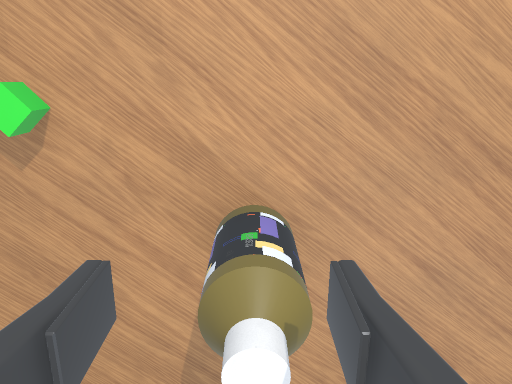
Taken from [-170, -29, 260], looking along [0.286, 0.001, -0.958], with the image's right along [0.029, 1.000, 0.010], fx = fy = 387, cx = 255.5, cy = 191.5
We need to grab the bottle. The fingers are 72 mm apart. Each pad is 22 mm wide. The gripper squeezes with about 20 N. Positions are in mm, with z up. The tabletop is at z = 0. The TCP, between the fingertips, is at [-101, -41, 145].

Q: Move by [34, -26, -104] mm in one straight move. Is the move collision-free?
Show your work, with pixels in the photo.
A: Path of the gripper's tip: [221, 289] to [194, 251]
Height above the table: 145 mm to 41 mm
After 52 mm, a finger hits the bottle at [282, 287].
Answer: No.

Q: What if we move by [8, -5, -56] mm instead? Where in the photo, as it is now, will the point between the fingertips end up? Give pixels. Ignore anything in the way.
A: [221, 243]

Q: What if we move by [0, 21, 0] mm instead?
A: [284, 288]

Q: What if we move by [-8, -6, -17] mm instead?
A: [206, 248]
